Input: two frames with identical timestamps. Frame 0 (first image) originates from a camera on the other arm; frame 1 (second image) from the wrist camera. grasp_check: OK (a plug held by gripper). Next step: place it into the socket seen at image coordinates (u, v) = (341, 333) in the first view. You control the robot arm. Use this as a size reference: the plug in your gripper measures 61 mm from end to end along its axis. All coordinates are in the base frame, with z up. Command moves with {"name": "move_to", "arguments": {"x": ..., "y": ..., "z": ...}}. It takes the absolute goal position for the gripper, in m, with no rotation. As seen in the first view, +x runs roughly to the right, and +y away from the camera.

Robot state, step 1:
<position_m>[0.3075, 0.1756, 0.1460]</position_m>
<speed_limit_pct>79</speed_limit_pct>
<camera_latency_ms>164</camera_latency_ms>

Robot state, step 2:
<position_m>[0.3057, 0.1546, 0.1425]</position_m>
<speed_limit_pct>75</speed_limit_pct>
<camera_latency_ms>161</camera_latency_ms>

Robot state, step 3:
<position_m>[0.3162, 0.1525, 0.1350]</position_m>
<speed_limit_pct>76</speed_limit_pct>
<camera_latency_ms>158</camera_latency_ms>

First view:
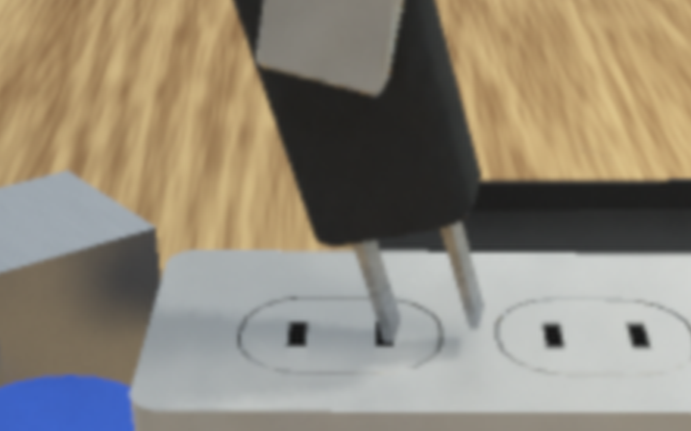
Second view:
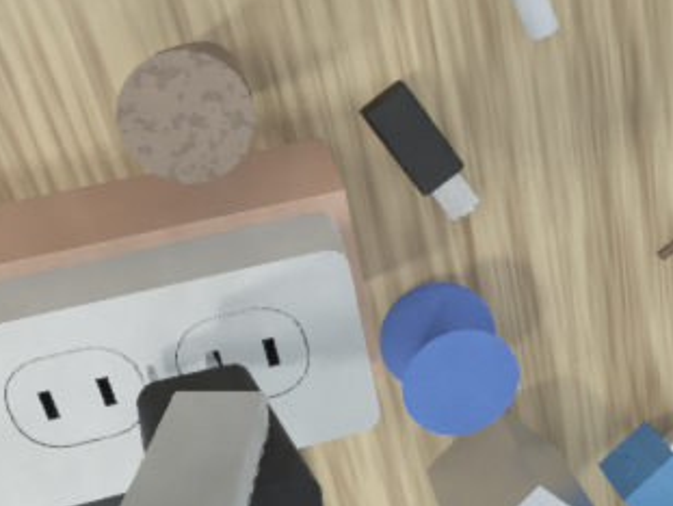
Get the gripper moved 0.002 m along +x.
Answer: {"name": "move_to", "arguments": {"x": 0.3182, "y": 0.1525, "z": 0.1350}}
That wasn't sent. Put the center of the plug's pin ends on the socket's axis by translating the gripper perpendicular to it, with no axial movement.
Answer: {"name": "move_to", "arguments": {"x": 0.3024, "y": 0.1534, "z": 0.1350}}
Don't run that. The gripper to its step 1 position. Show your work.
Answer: Now at [0.3162, 0.1525, 0.1350]
Move by [-0.0087, 0.0231, 0.0110]
x: 0.3162 - 0.0087 = 0.3075
y: 0.1525 + 0.0231 = 0.1756
z: 0.1350 + 0.0110 = 0.1460
Answer: {"name": "move_to", "arguments": {"x": 0.3075, "y": 0.1756, "z": 0.1460}}
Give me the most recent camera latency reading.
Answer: 158 ms
